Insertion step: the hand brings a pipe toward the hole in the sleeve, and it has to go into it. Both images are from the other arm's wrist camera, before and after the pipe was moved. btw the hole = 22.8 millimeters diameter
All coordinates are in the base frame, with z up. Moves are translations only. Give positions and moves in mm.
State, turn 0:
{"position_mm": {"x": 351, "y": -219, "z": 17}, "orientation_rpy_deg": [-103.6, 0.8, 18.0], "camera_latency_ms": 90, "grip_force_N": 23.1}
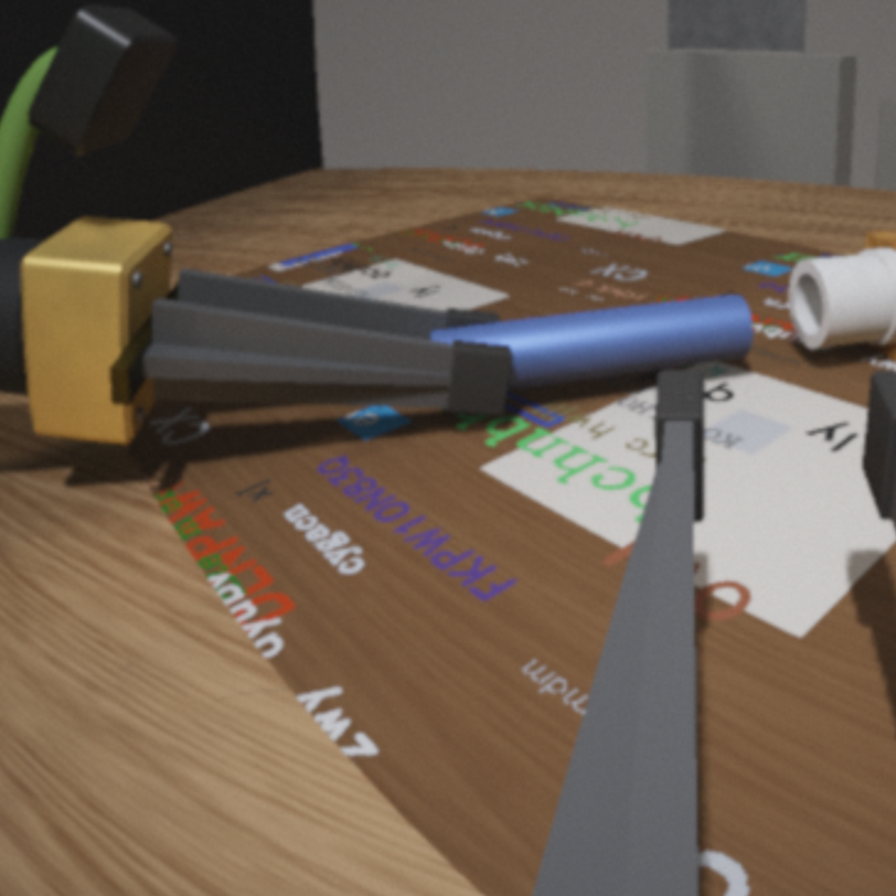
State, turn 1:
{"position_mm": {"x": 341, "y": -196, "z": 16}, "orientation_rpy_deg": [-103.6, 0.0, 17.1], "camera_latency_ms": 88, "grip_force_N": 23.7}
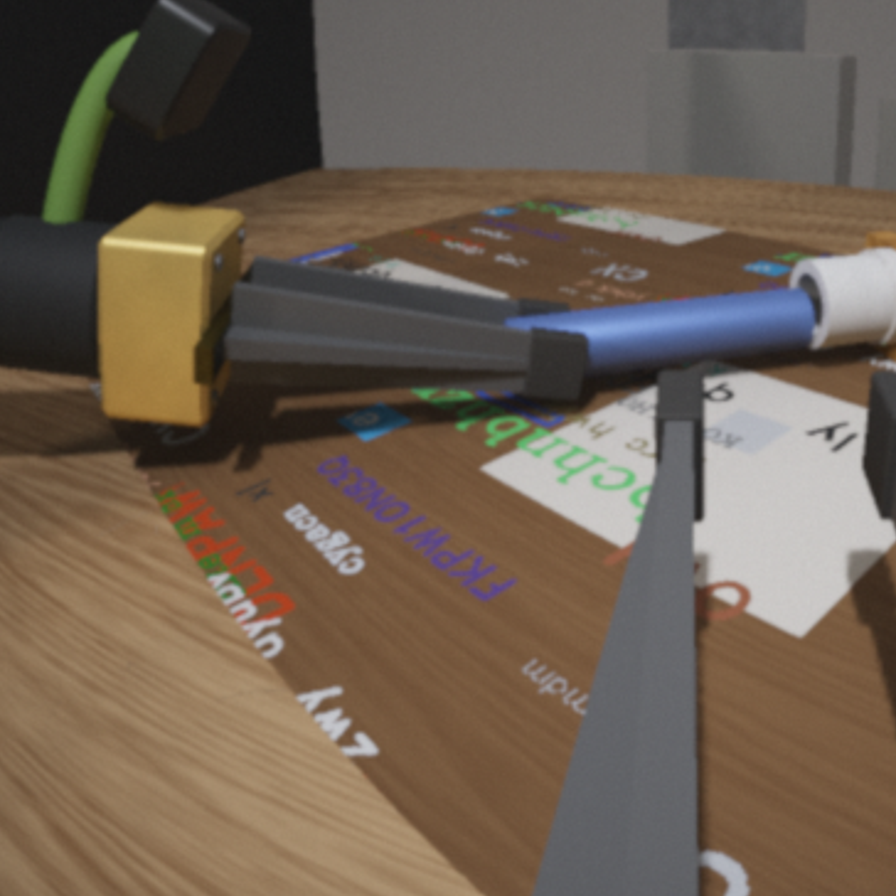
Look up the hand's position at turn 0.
{"x": 351, "y": -219, "z": 17}
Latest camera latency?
88 ms
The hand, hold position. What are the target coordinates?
{"x": 341, "y": -196, "z": 16}
